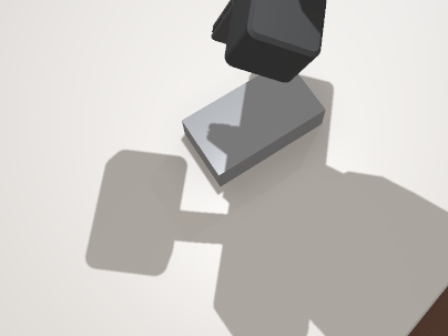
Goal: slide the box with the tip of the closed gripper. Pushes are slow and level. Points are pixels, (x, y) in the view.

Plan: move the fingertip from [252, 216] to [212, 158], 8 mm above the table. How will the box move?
It slides, and turns clockwise by about 20° (seen from above).

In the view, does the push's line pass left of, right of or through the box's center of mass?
Left of it

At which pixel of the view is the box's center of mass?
[253, 122]

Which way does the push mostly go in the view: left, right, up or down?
up
